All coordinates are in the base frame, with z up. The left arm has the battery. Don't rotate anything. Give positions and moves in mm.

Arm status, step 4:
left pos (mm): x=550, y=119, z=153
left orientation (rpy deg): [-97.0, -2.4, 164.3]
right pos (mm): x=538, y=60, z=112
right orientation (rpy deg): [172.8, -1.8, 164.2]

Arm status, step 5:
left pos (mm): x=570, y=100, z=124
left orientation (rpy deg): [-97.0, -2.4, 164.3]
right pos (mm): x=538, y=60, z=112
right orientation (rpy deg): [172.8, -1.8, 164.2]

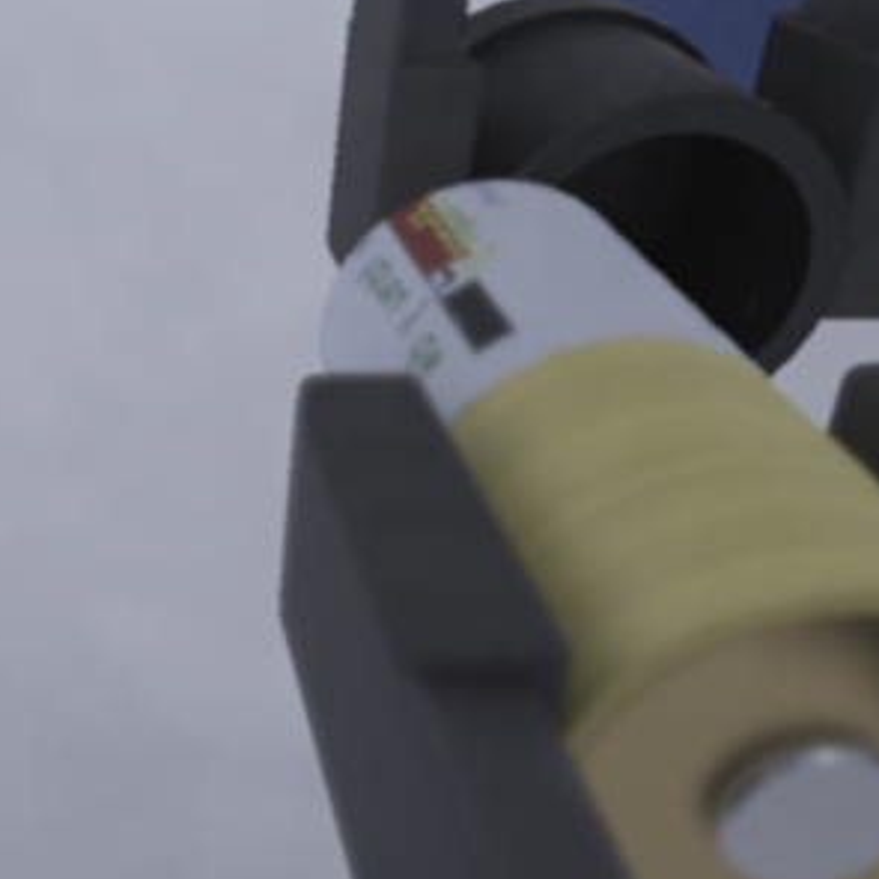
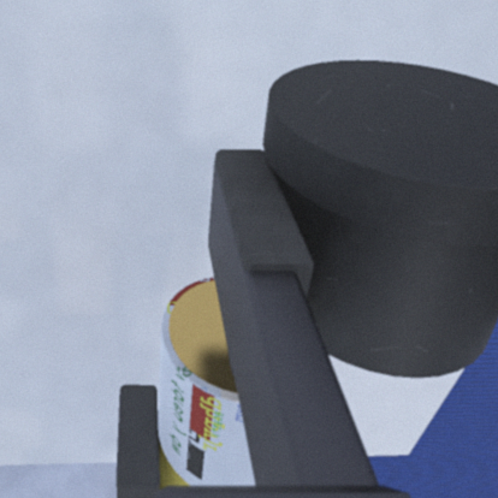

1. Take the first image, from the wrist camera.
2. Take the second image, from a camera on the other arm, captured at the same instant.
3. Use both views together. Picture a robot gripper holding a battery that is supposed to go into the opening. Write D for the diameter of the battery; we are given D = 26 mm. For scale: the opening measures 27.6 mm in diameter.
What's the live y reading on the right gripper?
60 mm
